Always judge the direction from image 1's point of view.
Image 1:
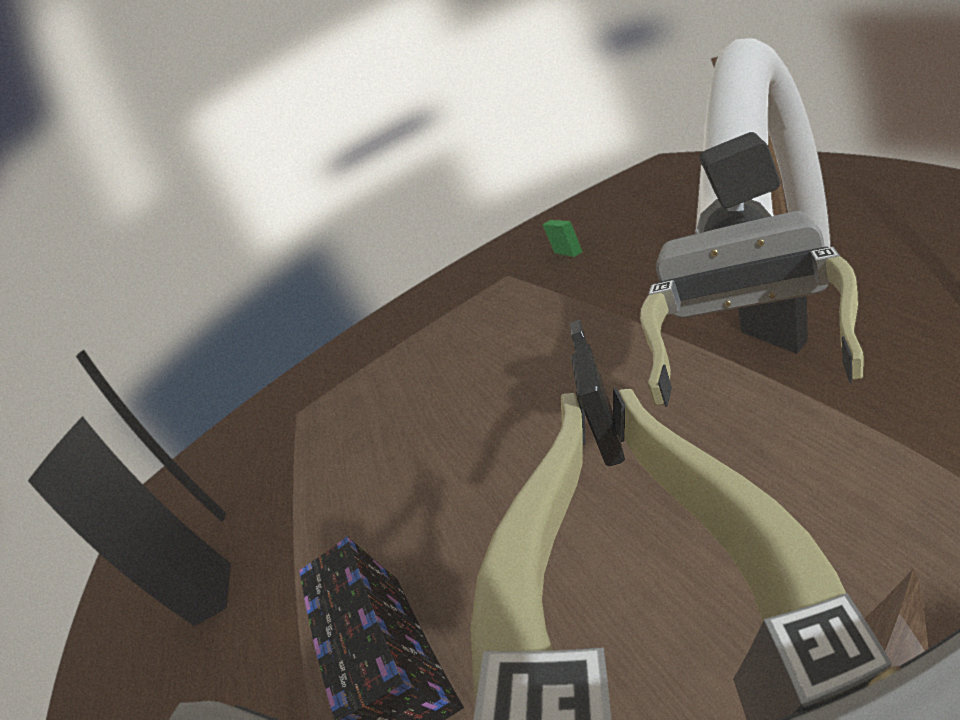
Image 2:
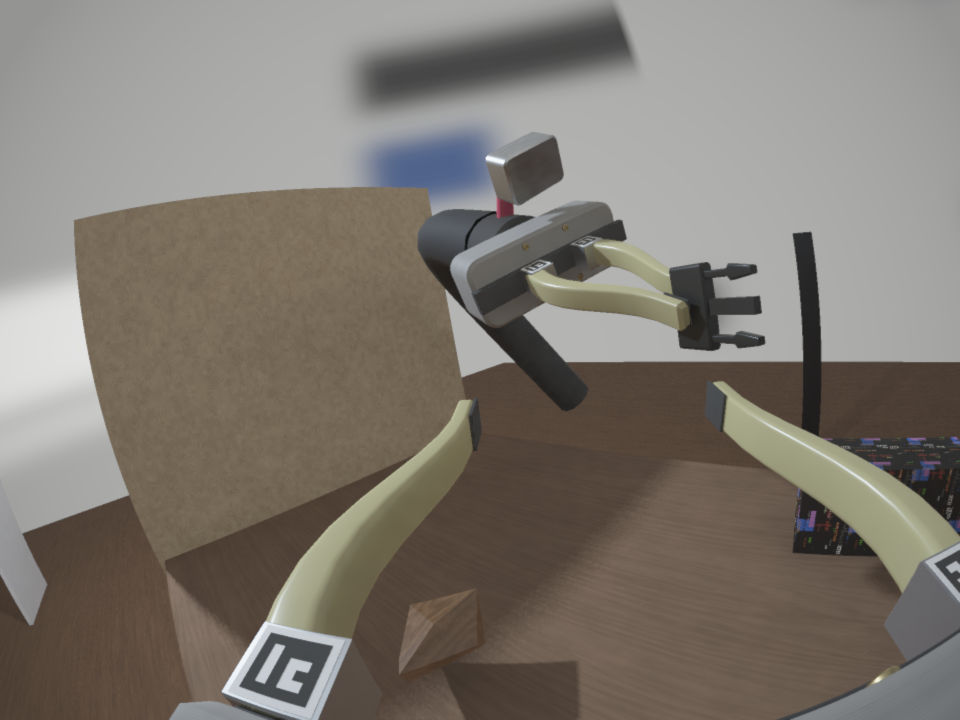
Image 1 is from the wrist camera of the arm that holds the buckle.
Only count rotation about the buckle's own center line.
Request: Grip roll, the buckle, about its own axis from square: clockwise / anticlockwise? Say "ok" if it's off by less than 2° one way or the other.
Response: anticlockwise
